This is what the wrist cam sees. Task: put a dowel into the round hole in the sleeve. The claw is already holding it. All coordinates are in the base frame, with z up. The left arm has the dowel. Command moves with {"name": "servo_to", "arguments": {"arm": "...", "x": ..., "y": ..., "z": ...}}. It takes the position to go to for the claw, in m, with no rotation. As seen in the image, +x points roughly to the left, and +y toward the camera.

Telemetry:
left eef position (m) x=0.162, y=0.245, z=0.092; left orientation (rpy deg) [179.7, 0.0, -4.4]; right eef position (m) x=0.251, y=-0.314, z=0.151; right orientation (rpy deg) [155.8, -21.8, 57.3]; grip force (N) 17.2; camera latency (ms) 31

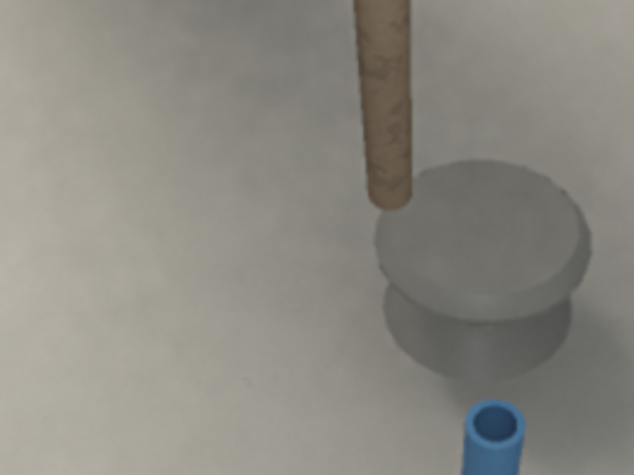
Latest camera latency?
31 ms
